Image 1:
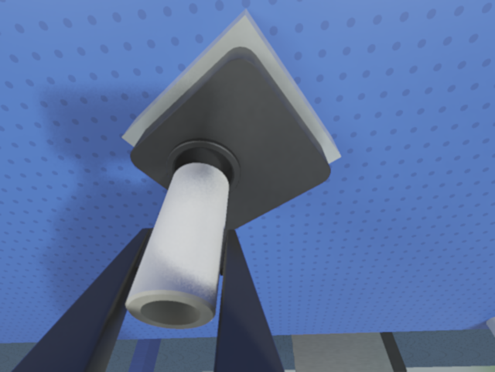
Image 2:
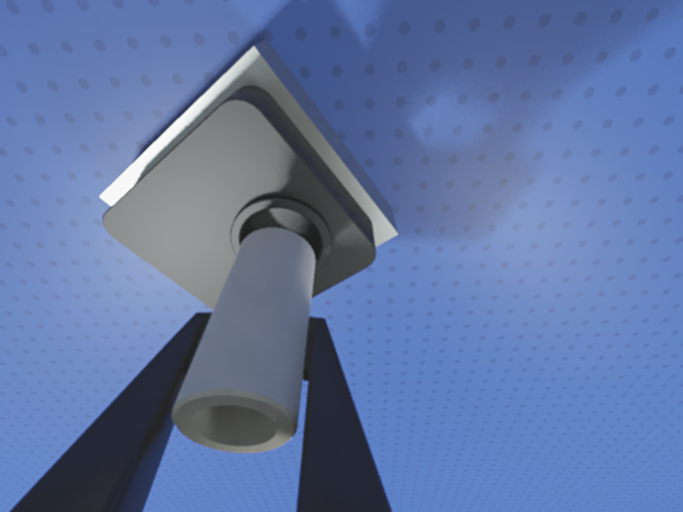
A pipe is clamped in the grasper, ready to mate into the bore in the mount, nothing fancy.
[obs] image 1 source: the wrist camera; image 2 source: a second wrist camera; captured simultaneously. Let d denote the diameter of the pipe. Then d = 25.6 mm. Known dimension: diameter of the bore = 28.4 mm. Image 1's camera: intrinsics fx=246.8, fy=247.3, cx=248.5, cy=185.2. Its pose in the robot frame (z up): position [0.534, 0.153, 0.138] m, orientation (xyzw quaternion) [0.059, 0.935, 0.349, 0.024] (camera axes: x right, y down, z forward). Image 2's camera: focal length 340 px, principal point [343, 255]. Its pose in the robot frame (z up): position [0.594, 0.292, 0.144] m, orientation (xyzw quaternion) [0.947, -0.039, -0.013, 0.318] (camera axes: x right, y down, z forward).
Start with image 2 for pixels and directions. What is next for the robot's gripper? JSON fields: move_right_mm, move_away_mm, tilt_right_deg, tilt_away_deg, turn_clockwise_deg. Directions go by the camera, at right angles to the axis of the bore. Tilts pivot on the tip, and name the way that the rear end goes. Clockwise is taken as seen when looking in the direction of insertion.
{"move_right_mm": 0.0, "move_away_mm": 0.0, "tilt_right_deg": 0, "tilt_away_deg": 0, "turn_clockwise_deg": 0}
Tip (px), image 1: [200, 185]
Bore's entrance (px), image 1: [203, 173]
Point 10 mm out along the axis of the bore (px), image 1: [200, 187]
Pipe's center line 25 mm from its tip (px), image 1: [190, 228]
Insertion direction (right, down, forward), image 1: [0.00, -0.66, 0.75]
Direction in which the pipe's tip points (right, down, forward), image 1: [0.01, -0.66, 0.75]
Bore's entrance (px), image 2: [281, 244]
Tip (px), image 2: [277, 259]
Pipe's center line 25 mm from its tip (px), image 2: [263, 314]
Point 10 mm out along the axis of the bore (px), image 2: [276, 261]
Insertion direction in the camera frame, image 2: [0.00, -0.60, 0.80]
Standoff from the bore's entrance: 9 mm
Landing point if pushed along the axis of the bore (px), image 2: [281, 244]
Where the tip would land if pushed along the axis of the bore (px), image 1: [203, 173]
